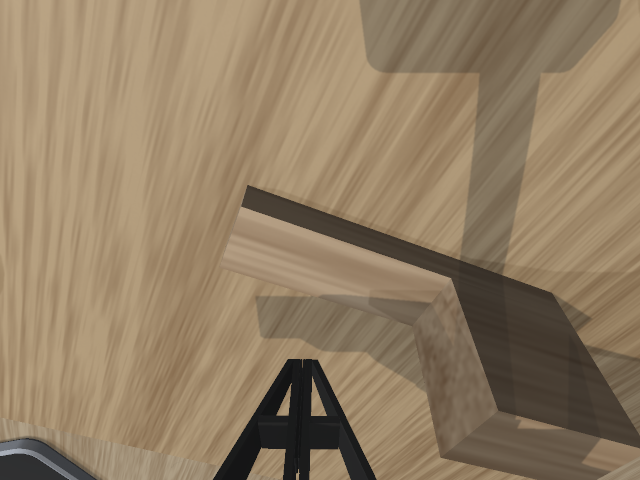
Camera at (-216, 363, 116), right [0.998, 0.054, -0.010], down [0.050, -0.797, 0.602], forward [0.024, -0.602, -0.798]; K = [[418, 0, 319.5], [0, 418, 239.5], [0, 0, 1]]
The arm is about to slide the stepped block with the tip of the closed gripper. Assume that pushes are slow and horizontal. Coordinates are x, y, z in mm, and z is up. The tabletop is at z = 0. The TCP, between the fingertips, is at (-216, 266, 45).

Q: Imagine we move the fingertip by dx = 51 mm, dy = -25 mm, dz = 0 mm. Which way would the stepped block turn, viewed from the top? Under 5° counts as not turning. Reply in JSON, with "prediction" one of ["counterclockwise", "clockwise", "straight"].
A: {"prediction": "counterclockwise"}

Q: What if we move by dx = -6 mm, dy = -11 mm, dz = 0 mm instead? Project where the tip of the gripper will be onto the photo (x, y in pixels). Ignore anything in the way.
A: (281, 388)

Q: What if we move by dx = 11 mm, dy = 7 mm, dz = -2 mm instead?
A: (344, 346)

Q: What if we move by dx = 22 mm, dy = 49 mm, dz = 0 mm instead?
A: (415, 227)

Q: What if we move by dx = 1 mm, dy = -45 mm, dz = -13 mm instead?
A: (302, 412)

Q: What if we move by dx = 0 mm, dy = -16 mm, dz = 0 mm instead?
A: (301, 399)

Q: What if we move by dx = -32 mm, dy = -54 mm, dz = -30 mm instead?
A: (223, 383)

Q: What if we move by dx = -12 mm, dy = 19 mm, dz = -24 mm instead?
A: (268, 258)
